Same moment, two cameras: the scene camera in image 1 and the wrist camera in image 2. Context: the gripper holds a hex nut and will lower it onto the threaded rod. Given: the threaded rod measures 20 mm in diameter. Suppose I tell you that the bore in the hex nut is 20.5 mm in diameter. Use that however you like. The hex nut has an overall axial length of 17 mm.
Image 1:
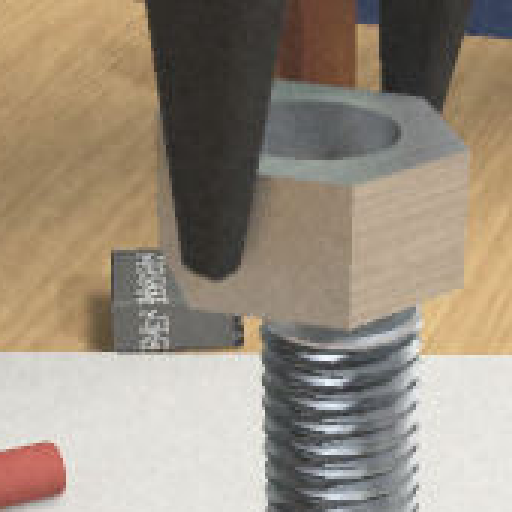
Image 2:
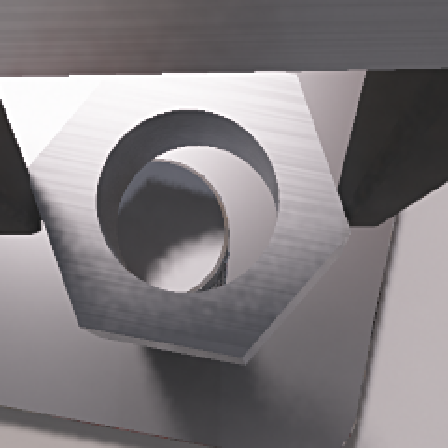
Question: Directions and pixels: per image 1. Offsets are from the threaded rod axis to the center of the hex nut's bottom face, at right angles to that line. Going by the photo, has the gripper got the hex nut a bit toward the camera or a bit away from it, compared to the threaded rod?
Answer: A bit toward the camera, 4.1 mm.

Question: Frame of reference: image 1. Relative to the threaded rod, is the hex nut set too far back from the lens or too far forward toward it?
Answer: Too far forward toward the lens, 4.1 mm.

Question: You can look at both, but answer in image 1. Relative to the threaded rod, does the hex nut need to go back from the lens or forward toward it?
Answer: Back from the lens, 4.1 mm.

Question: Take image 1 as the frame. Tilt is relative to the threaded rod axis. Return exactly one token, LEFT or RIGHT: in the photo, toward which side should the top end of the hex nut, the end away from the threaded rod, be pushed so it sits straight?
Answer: LEFT

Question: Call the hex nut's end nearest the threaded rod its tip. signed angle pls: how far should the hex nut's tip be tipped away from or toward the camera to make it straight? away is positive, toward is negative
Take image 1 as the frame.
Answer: +2°

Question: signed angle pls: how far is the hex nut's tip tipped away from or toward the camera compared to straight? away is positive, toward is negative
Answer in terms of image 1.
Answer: -2°

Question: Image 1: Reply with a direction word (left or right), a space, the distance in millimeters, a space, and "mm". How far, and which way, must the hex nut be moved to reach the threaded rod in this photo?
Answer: right 3.8 mm

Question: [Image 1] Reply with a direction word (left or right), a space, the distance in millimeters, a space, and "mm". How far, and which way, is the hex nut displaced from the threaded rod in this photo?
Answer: left 3.8 mm

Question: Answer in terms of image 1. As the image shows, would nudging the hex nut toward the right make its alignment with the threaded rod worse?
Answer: No
